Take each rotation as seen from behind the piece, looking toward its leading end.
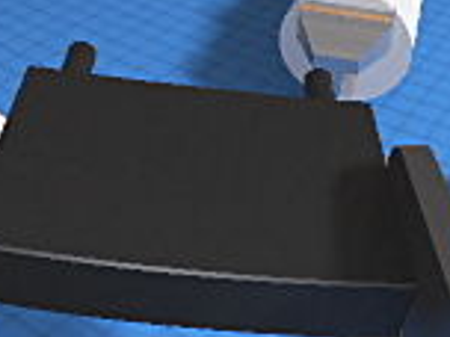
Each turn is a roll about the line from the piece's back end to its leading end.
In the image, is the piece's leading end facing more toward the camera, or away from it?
Away
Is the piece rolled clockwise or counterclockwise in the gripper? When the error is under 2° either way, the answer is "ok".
Clockwise
